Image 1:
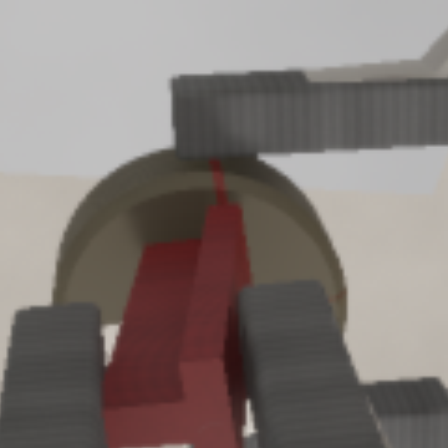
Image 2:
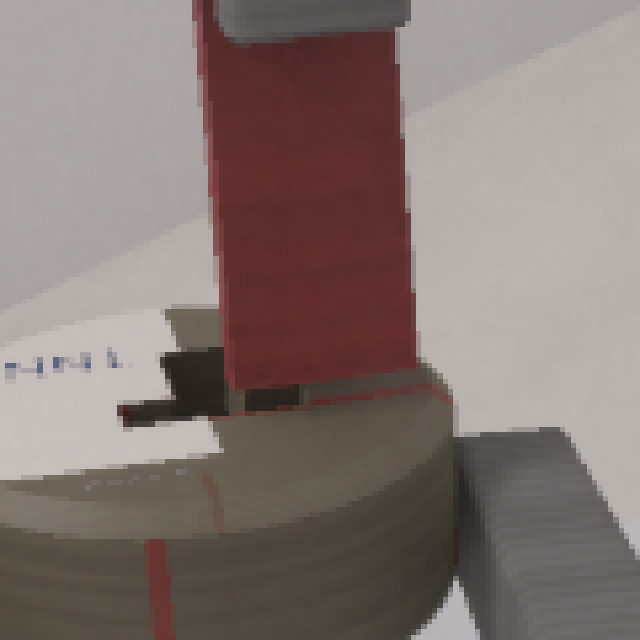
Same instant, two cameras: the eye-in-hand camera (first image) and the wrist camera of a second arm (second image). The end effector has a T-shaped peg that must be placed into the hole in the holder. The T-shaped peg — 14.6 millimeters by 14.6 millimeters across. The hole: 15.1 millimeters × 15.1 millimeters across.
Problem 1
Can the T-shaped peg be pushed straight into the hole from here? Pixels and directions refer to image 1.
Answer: Not yet. Tilt the T-shaped peg's rear end 8° right, pivoting on its tip. Move the T-shaped peg 2 mm left and 8 mm away from the camera. Then guide it straight in.
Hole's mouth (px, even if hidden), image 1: (189,306)
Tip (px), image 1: (197,256)
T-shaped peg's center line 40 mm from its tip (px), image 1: (172,386)
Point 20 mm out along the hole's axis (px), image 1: (197,366)
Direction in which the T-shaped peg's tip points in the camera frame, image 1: [0.07, -0.32, 0.95]
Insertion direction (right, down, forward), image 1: [-0.06, -0.30, 0.95]
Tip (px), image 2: (309,359)
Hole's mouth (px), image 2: (203,381)
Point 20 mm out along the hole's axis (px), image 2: (184,144)
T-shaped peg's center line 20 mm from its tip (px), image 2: (289,113)
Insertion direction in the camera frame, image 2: [0.08, 0.94, 0.34]
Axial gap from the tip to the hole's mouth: 2 mm
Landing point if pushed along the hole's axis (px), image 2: (310,379)
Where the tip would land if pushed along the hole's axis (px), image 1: (196,251)
